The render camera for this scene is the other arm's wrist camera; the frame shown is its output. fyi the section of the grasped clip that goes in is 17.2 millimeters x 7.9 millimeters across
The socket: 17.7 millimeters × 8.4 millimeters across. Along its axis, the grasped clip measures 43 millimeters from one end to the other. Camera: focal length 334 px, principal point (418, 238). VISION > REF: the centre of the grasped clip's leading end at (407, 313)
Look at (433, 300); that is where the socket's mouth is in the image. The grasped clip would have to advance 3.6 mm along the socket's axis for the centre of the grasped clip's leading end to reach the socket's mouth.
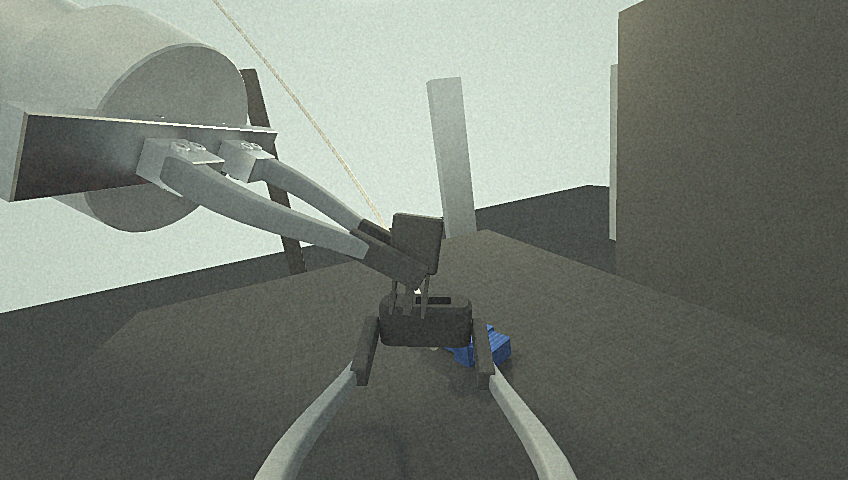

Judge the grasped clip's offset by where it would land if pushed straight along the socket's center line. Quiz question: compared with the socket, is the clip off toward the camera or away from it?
Toward it

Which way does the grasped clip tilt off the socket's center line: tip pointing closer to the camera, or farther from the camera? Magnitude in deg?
7 degrees closer

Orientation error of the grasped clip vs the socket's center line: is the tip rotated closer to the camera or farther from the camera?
closer

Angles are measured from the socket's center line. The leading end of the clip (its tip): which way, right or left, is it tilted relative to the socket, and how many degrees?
Left, 8°

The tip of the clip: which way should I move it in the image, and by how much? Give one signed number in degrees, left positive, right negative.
-8°

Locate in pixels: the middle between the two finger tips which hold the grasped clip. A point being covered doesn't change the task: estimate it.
(423, 270)

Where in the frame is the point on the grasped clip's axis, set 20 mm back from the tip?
(412, 268)

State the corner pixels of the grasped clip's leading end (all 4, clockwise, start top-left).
(390, 307), (424, 312), (424, 318), (388, 313)

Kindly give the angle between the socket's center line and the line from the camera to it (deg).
64
